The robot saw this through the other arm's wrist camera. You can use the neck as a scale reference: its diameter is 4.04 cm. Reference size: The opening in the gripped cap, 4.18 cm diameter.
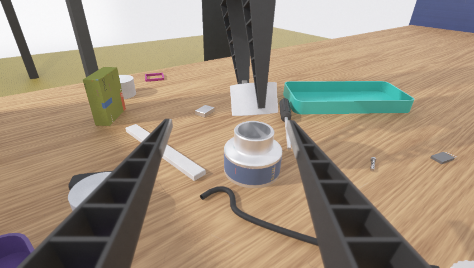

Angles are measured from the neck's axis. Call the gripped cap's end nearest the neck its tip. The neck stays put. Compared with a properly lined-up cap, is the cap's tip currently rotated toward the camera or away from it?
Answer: The tip is rotated 23.9° toward the camera.
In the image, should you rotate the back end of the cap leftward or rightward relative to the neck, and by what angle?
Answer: Rightward, 7.1°
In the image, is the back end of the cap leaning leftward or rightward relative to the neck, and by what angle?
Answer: Leftward, 7.1°
